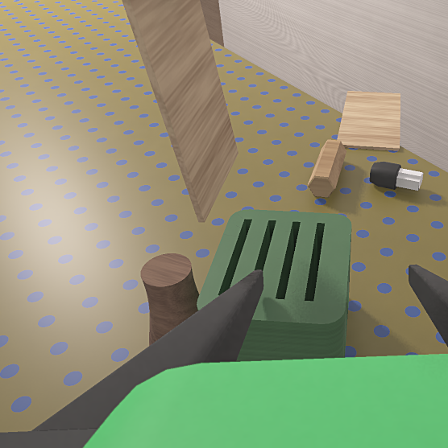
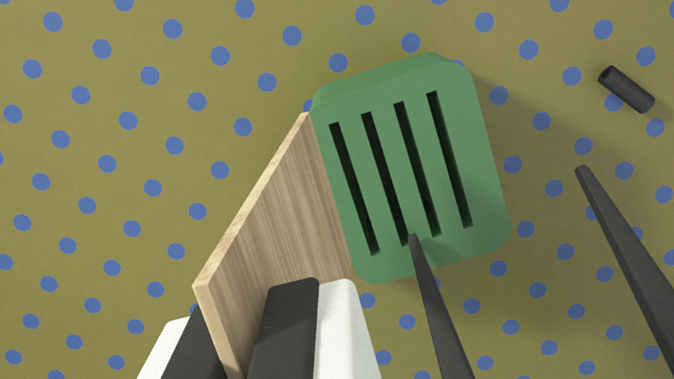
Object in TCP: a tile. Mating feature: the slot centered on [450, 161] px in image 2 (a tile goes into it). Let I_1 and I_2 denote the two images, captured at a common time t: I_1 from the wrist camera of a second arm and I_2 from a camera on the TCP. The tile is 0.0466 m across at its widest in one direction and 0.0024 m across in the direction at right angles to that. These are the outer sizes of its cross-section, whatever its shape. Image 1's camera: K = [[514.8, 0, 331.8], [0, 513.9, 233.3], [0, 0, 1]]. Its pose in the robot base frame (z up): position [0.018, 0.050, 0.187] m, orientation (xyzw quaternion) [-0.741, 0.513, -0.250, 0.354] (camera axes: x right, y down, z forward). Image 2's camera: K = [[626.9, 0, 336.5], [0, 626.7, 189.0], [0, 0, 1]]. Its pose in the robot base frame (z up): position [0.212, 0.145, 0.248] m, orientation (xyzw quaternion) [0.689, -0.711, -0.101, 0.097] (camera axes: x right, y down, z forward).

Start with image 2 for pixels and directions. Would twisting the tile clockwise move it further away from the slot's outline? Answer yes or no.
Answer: Yes
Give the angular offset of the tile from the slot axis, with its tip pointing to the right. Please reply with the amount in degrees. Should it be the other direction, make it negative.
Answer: 5
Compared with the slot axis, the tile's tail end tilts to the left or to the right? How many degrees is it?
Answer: Left, 5 degrees
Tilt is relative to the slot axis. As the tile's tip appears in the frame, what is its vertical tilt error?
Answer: Tip tilted up
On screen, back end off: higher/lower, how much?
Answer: Lower, 4°
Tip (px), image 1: (220, 185)
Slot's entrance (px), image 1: (315, 258)
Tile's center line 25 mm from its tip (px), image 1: (203, 128)
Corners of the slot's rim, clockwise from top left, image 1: (317, 222), (324, 223), (313, 301), (304, 300)
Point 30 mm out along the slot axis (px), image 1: (314, 197)
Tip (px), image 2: (327, 189)
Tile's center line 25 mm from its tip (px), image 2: (317, 223)
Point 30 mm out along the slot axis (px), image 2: (468, 186)
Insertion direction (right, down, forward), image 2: [0.00, -0.28, 0.96]
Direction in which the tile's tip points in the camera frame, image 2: [0.09, -0.34, 0.94]
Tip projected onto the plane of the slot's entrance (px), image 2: (328, 167)
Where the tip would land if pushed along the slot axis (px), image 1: (228, 237)
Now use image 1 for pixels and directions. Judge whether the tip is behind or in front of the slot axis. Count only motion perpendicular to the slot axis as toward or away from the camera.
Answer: Behind
